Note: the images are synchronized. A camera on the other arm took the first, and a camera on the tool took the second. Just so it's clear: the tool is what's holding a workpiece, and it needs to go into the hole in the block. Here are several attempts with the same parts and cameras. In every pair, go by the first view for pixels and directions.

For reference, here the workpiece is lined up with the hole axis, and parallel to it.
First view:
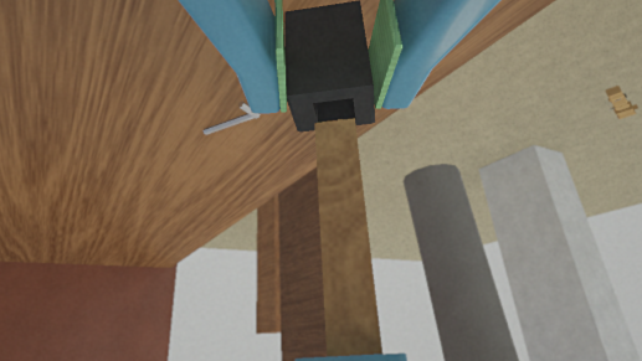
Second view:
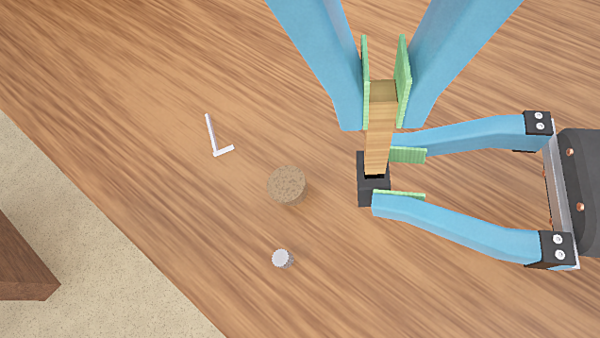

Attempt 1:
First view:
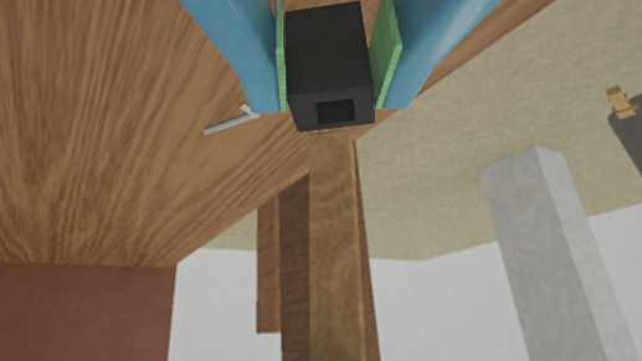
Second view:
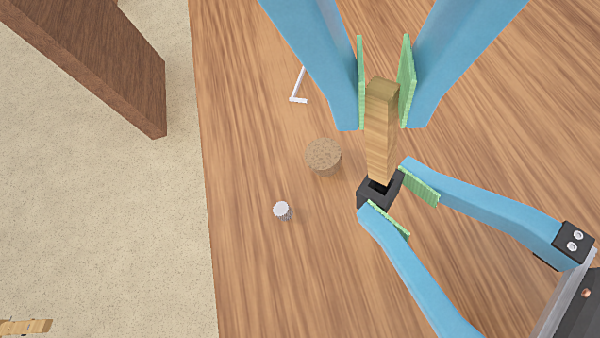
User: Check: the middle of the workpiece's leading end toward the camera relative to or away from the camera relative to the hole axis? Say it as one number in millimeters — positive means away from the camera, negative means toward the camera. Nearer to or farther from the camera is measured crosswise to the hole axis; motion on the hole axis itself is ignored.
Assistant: 1
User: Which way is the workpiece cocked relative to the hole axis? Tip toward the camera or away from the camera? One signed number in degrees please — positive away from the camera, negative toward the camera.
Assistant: -6.4
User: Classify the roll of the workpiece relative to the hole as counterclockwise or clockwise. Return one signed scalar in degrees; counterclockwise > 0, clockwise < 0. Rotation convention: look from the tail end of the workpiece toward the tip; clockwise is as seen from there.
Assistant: 3.2
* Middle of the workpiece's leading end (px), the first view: (331, 139)
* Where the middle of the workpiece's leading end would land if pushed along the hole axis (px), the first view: (330, 114)
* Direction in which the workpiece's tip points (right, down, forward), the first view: [0.00, -0.89, 0.46]

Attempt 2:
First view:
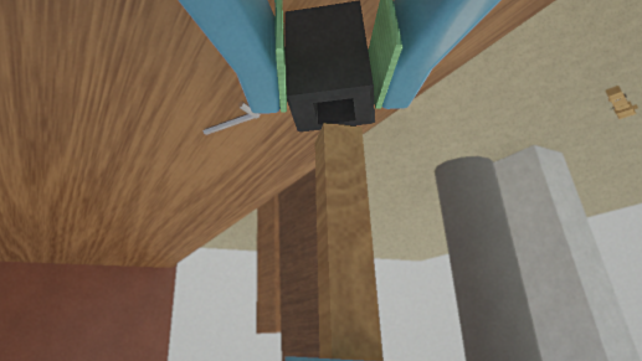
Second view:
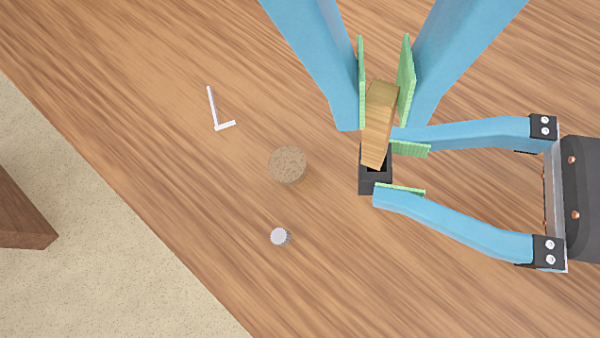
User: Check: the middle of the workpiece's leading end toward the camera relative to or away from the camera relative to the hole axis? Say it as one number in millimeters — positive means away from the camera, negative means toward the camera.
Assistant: 3
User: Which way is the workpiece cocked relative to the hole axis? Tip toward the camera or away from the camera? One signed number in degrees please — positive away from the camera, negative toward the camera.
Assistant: -1.9
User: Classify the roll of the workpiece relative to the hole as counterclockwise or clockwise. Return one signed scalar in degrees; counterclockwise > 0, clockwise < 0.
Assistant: -21.1
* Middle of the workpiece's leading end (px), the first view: (337, 133)
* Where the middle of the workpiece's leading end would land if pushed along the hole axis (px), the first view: (336, 116)
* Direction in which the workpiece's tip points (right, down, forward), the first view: [-0.01, -0.85, 0.53]

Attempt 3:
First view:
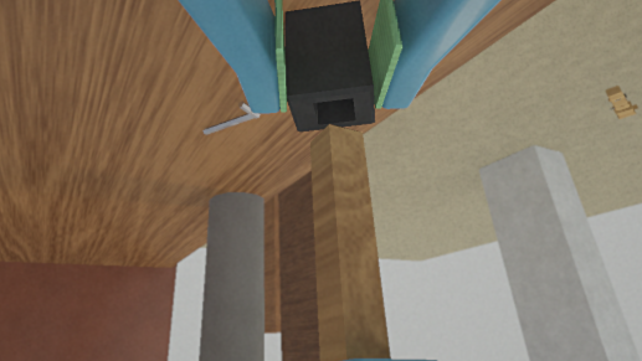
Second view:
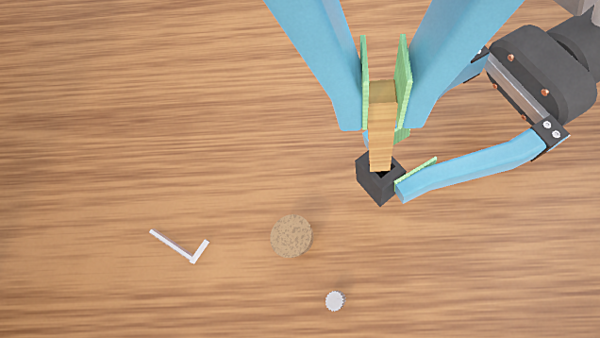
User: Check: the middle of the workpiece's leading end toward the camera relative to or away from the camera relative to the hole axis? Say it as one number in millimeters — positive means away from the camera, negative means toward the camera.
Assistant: 2
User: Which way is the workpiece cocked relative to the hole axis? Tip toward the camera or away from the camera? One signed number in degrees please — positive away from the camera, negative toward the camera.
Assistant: -1.9
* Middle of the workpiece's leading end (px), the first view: (336, 136)
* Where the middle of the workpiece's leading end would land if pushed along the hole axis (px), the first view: (334, 116)
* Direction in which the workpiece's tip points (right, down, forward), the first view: [-0.04, -0.85, 0.53]

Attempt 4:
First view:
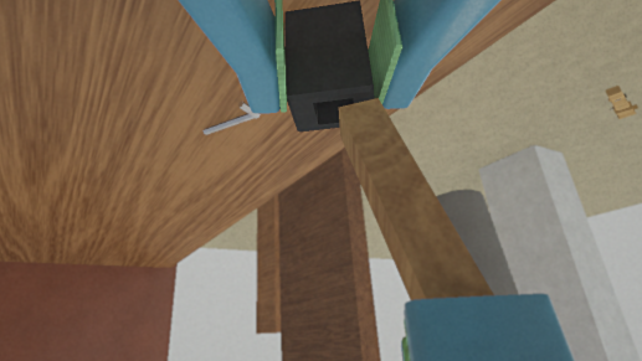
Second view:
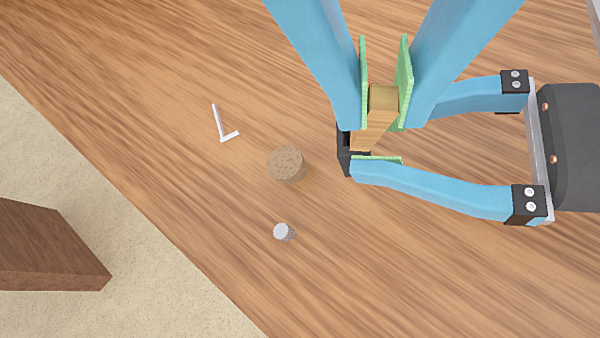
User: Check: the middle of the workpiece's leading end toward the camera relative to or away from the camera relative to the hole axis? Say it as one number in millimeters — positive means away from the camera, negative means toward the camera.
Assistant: -5
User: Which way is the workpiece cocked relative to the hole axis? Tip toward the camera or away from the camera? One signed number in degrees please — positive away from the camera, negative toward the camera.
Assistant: 13.2
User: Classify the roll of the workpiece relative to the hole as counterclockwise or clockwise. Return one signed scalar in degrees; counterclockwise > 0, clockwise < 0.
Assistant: -5.2
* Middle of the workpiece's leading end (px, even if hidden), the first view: (358, 116)
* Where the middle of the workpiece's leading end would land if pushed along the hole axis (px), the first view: (356, 100)
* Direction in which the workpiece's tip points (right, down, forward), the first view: [-0.23, -0.64, 0.73]

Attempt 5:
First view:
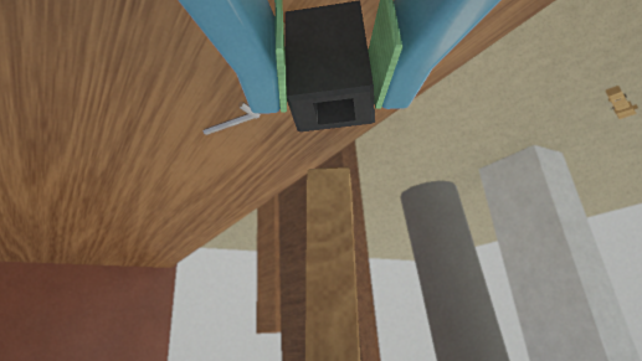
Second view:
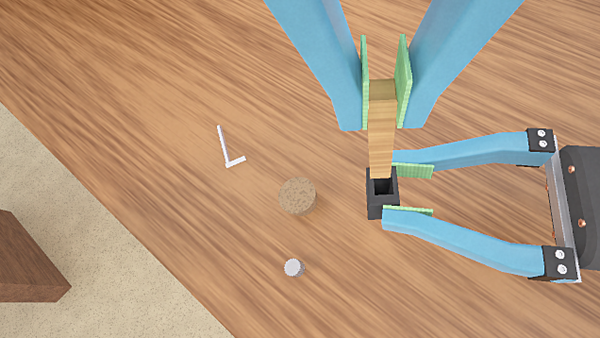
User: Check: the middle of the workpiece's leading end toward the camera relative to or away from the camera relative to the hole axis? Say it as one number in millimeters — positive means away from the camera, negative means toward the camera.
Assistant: 4
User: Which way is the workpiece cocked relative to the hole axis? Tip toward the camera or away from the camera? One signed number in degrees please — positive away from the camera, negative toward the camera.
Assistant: -2.1
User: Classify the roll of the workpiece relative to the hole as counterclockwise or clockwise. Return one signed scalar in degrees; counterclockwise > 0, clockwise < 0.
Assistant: -0.8
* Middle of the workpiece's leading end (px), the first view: (329, 175)
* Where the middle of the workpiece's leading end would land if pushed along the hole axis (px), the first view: (325, 119)
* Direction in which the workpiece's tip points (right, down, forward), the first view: [0.01, -0.85, 0.52]
